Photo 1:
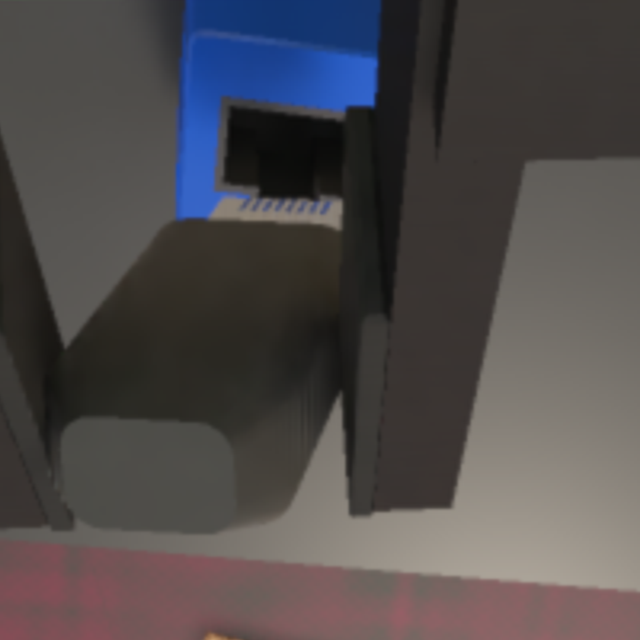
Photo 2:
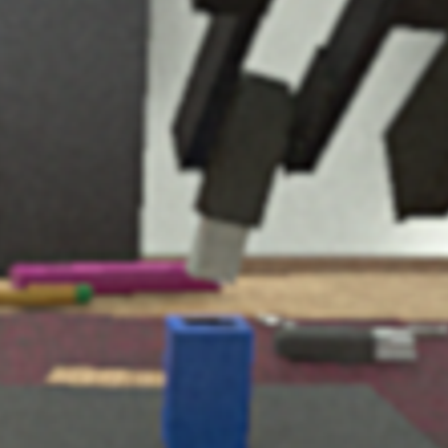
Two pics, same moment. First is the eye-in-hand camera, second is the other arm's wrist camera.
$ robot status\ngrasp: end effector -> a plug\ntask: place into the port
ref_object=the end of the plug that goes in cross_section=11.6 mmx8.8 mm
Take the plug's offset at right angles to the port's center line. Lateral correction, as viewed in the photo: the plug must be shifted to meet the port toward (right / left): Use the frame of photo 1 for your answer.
Right

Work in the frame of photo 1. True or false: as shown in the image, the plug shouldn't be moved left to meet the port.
True

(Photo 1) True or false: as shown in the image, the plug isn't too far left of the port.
False

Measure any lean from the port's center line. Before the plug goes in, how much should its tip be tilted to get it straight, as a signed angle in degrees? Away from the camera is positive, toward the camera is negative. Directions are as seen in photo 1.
-7°

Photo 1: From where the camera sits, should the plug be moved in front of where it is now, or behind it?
in front

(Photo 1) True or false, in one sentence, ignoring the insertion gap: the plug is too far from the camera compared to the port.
True, it is too far from the camera.

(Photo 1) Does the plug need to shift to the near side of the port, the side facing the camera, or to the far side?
near

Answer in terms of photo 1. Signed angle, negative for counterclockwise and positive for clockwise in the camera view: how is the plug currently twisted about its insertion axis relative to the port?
-9°

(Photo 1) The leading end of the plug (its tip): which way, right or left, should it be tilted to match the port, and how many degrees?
Left, 12°

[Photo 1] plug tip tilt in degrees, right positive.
12
